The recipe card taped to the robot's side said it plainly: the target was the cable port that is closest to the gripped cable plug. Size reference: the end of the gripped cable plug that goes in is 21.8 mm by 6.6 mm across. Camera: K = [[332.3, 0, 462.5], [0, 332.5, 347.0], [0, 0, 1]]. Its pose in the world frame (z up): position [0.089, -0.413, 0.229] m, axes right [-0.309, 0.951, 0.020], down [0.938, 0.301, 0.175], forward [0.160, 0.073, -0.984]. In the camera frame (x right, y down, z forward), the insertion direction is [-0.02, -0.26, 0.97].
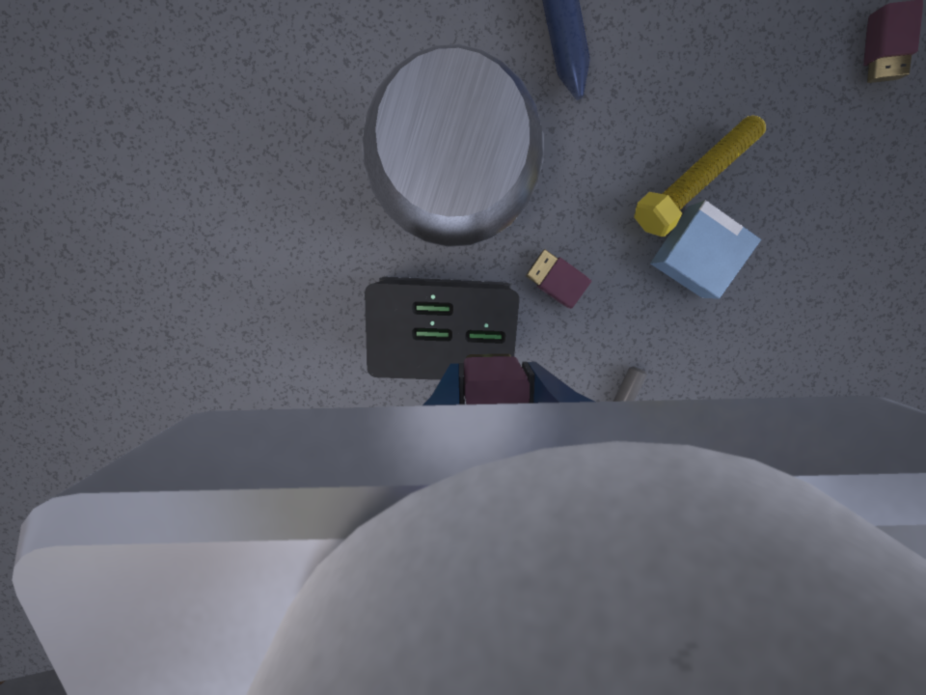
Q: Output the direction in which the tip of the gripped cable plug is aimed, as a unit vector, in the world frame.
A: [-0.10, -0.02, -0.99]
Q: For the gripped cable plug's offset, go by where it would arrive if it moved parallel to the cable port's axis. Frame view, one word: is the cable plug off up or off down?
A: down
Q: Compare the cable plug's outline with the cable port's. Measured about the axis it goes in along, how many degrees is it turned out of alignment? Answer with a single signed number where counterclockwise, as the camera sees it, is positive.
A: +4 degrees
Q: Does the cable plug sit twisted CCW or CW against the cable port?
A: It sits twisted 4° CCW.
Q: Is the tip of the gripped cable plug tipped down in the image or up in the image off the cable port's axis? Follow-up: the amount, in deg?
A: Up, 1°
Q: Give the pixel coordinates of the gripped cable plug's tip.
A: (488, 360)
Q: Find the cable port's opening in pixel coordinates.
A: (485, 336)
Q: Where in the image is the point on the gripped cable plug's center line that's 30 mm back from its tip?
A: (495, 384)
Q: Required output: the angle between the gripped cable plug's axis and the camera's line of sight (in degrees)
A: 19°
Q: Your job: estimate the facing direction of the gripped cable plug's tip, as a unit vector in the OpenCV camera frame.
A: [-0.01, -0.27, 0.96]
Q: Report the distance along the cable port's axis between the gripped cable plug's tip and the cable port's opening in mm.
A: Hard to tell from nearly end-on: roughly 24 to 43 mm. A look from the side would settle it.
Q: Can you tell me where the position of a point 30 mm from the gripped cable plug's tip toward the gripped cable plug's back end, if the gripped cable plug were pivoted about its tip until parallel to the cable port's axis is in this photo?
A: (495, 383)
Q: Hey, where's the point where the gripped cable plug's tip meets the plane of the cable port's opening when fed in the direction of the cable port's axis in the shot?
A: (484, 345)
